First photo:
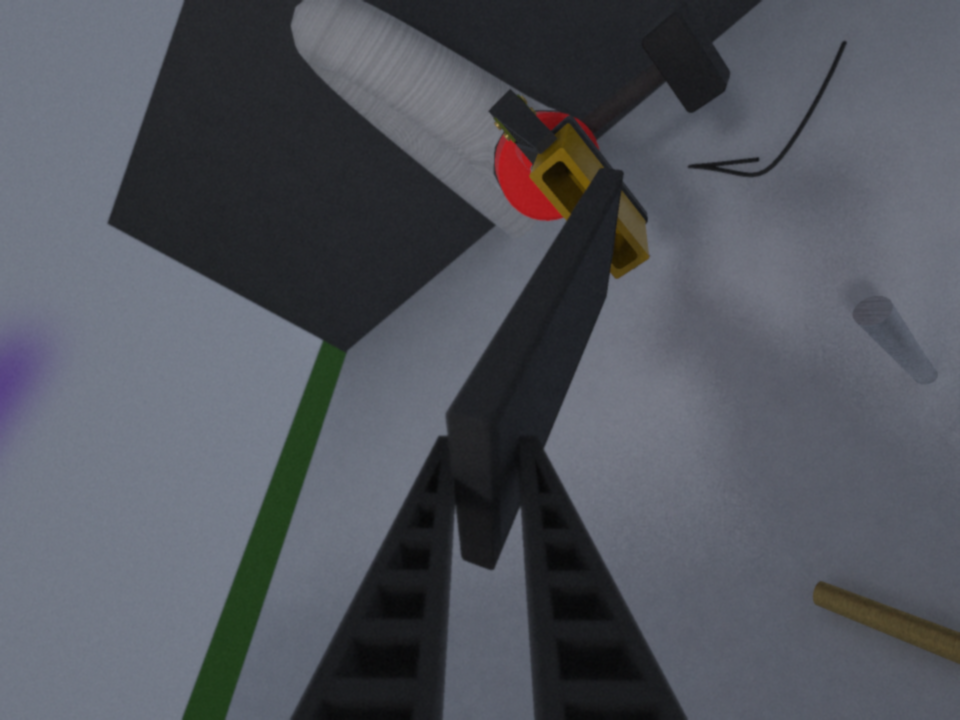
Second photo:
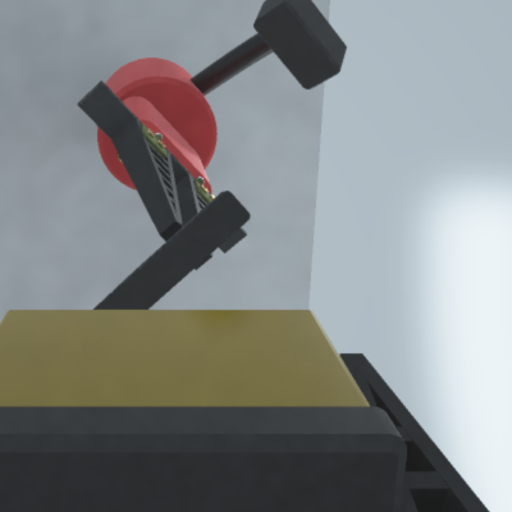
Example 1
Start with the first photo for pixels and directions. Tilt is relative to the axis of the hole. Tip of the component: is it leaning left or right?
Right.
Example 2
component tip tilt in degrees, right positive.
11
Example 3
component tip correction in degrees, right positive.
-11
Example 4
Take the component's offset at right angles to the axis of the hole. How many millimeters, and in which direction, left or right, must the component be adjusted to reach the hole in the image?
5 mm, left
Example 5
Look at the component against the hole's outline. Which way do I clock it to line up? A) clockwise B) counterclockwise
B
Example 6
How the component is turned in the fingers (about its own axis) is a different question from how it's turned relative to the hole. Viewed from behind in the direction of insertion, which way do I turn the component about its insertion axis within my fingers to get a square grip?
Clockwise
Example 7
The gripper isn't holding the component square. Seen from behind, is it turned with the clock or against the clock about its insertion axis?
It's turned against the clock.
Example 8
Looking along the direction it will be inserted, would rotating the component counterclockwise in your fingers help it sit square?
No
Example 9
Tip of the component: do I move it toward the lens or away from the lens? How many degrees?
Away from the lens, 3°
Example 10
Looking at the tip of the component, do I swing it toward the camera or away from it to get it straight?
Away
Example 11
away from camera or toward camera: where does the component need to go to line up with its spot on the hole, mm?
away from camera, 4 mm
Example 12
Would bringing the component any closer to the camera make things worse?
Yes
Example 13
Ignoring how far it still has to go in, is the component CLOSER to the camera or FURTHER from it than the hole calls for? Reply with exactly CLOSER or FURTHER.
CLOSER
